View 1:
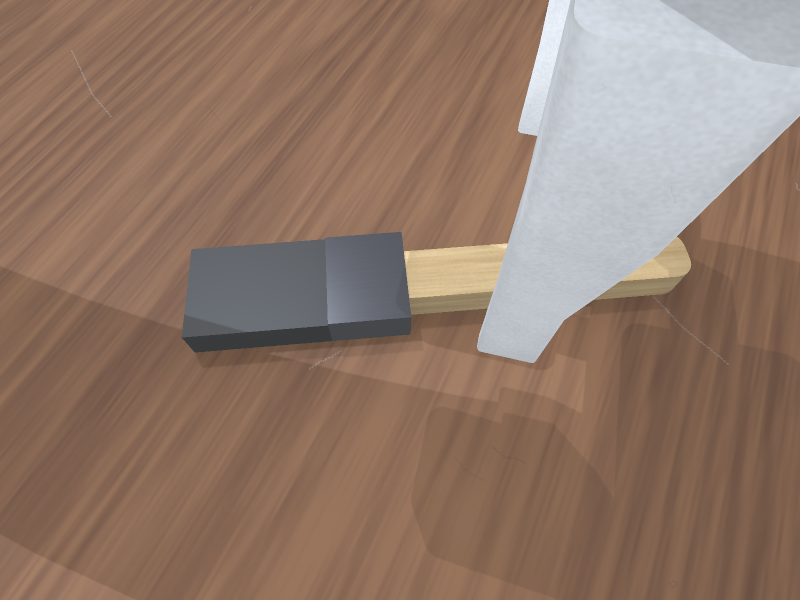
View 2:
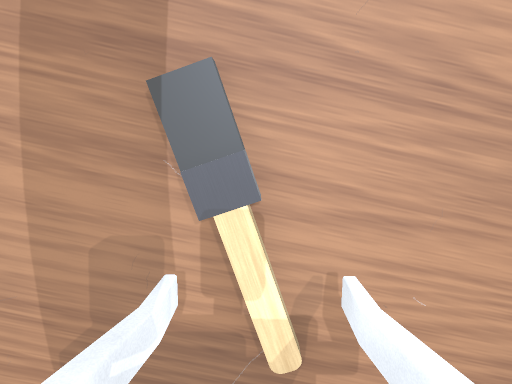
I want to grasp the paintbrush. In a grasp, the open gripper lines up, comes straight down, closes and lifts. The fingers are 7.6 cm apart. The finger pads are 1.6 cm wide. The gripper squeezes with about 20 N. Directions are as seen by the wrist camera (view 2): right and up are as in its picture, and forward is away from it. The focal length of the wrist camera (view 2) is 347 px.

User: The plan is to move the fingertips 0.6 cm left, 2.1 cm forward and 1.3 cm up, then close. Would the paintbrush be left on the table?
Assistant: No.

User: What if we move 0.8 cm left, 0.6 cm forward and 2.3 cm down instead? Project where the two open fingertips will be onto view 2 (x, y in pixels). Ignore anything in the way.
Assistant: (163, 335) and (321, 337)
